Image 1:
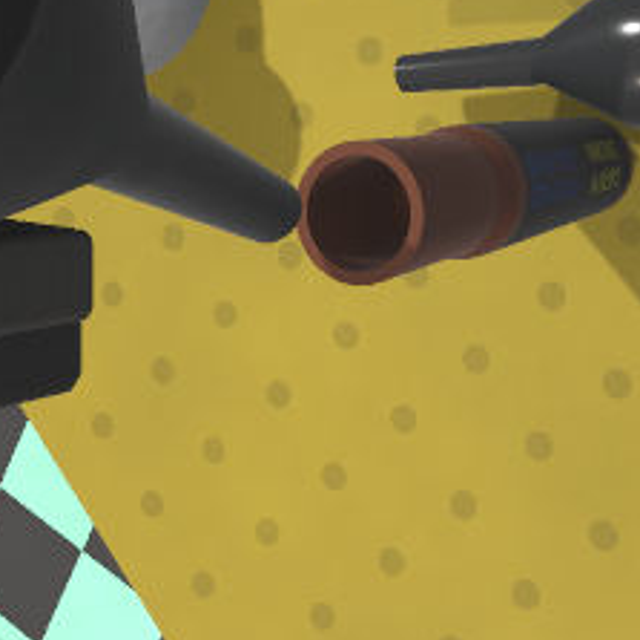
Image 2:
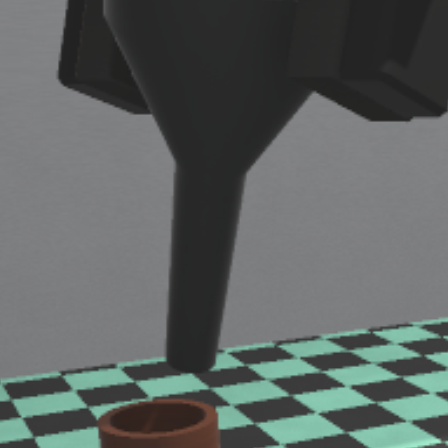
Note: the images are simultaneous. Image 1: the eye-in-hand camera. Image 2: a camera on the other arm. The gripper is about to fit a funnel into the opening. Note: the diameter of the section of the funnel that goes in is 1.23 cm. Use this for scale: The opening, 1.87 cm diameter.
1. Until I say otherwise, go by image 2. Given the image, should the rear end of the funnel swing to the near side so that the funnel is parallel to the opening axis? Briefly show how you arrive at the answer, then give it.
If it were straight, the funnel would be seen about 75° from end-on
It's seen about 56° from end-on
Its rear end leans 75 - 56 = 19° to the near side, so its tip points to the far side
So: no
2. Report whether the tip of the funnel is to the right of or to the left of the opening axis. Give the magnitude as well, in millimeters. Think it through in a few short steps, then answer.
Tip at (190, 359), opening at (157, 417)
Gap along the axis ≈ 9.8 mm
Pushed straight in, it lands at (194, 406)
Its miss has a component of 37.2 px right
Scale that way ≈ 5.16 px/mm
Offset = 37.2 / 5.16 = 7.2 mm
So: 7.2 mm right
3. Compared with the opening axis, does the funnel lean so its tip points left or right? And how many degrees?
8 degrees left
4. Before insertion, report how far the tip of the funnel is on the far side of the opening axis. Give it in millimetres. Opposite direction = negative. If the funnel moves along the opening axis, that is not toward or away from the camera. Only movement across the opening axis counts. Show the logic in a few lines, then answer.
Image 2: tip at (190, 359), opening at (157, 417)
Image 1: tip at (271, 211), opening at (357, 213)
Let g be the gap along the axis, d the offset away from image 2's camera, and s the offset to the right in image 2
s ≈ 7.2 mm
In image 2 it looks 10.8 mm out along the axis: 0.95 g + 0.32 d - 0.01 s = 10.8
In image 1 it looks -3.0 mm across the axis (down is positive): 0.57 d - 0.82 s = -3.0
Solving: g = 9.7 mm, d = 5.1 mm
So: 5.1
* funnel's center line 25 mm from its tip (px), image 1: (176, 165)
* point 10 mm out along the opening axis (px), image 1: (321, 220)
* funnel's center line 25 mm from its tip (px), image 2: (202, 244)
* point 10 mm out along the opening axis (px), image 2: (153, 367)
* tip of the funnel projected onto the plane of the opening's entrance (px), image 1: (309, 204)
